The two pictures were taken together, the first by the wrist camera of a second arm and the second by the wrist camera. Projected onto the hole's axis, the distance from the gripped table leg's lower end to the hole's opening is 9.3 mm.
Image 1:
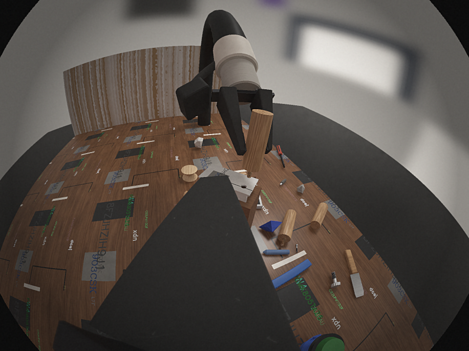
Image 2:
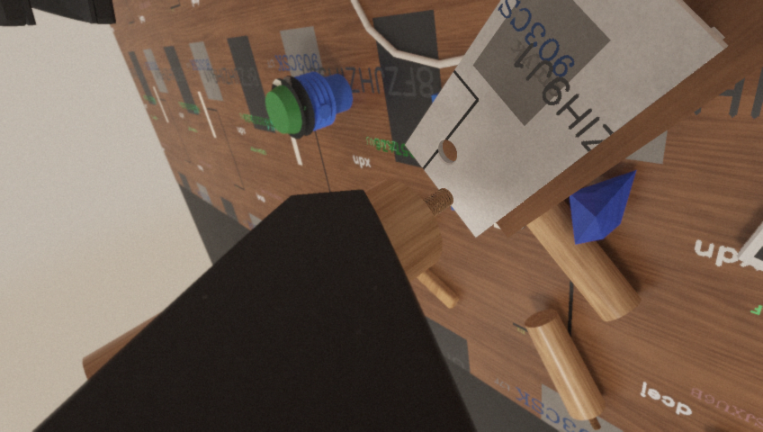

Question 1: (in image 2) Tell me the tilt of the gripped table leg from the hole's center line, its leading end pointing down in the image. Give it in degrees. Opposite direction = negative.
-2.6

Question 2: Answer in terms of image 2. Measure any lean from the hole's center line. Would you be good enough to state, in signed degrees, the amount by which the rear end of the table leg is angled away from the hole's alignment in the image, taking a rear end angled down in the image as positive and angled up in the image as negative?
+2.6°

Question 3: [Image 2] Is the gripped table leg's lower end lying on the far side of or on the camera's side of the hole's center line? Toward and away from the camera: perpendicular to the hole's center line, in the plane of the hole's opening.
Camera's side
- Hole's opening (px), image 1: [243, 186]
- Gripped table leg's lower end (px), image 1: [248, 176]
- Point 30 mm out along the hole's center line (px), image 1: [246, 168]
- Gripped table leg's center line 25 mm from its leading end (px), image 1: [252, 161]
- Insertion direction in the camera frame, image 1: [-0.08, 0.80, 0.59]
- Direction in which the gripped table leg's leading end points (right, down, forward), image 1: [-0.13, 0.81, 0.57]
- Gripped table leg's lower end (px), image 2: [446, 196]
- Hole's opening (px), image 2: [446, 152]
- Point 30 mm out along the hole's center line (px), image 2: [371, 189]
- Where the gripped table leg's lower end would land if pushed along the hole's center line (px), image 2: [466, 184]
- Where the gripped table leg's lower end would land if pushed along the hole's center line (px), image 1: [247, 182]

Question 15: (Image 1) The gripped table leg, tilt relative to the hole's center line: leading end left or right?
Left

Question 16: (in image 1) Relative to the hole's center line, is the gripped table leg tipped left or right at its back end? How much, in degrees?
2.6 degrees right

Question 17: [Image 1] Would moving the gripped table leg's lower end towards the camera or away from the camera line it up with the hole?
Towards

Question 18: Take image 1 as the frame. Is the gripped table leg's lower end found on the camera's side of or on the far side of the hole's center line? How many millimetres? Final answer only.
10.6 mm to the far side
